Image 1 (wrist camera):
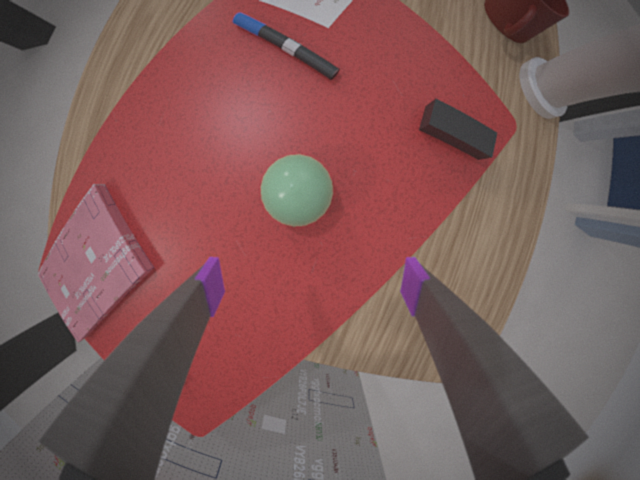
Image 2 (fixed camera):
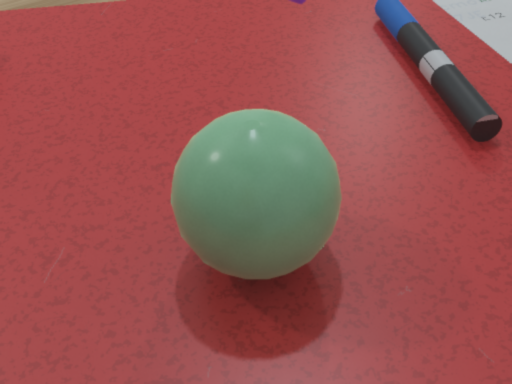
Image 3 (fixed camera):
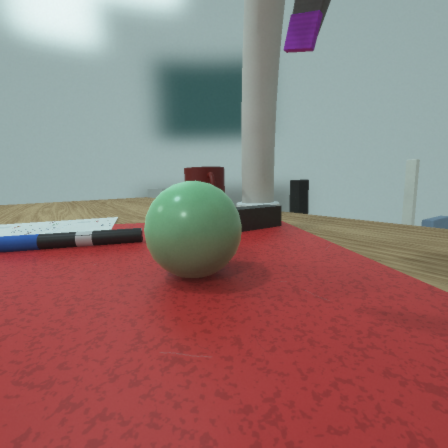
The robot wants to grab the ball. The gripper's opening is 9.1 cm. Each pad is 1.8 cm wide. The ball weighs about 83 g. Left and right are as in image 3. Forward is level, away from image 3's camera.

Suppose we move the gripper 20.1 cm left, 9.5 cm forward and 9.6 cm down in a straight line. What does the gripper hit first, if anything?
Nothing
